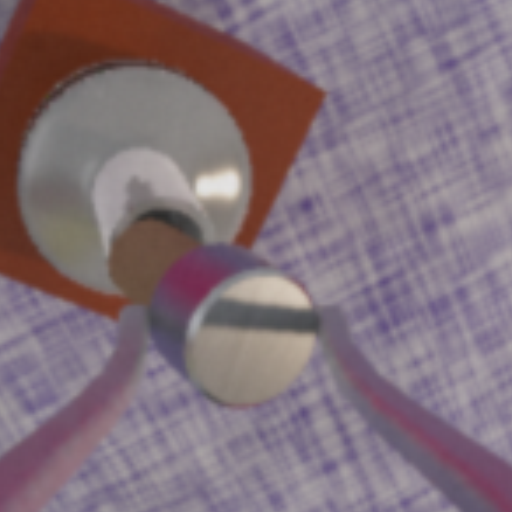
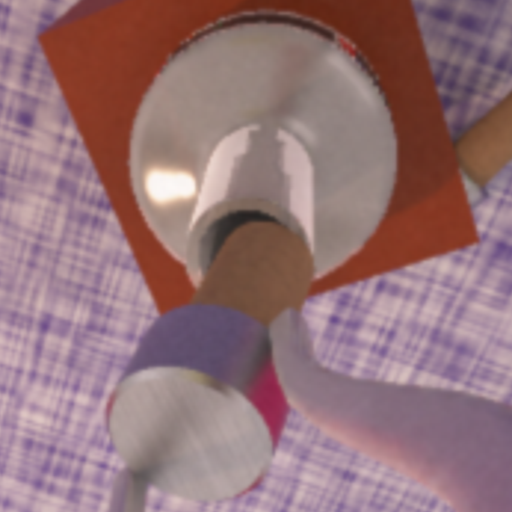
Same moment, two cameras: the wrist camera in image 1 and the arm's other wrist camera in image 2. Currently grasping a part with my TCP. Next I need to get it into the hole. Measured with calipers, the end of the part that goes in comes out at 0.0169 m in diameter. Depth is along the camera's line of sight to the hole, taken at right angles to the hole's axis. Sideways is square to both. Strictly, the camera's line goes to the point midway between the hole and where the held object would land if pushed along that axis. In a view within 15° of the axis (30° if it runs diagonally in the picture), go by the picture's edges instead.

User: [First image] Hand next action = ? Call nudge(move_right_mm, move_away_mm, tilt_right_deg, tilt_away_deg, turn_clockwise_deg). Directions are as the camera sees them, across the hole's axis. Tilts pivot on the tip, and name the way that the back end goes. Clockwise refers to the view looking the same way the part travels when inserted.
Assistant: nudge(3.8, 2.5, -15, -6, 0)

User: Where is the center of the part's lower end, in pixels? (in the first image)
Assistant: (145, 259)

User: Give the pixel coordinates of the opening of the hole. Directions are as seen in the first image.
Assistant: (163, 249)

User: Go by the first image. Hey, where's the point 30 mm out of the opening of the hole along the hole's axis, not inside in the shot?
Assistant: (184, 299)

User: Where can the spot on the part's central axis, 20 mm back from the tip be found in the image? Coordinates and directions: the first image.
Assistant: (189, 291)

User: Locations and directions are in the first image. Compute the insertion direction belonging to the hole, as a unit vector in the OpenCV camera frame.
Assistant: [-0.14, -0.26, 0.95]

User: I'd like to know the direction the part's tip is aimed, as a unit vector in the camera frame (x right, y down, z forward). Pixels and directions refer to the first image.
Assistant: [-0.41, -0.26, 0.87]

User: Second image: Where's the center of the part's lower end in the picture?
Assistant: (267, 263)

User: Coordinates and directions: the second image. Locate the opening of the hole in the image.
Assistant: (247, 257)

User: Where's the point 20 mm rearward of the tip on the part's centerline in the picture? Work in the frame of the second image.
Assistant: (235, 333)

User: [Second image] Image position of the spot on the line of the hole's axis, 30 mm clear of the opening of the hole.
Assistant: (236, 331)

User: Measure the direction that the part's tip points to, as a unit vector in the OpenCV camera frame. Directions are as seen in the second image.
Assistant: [0.28, -0.64, 0.72]

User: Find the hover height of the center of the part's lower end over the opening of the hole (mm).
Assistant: 8.7

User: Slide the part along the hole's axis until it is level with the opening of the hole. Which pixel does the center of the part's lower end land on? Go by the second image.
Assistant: (269, 244)

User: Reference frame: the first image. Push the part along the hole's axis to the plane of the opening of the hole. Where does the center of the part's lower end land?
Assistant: (140, 245)

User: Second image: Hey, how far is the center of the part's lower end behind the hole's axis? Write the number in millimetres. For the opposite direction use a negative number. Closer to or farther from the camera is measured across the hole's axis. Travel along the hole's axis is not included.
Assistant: -2.9

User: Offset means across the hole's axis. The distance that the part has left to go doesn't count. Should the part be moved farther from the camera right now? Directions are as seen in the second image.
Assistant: Yes
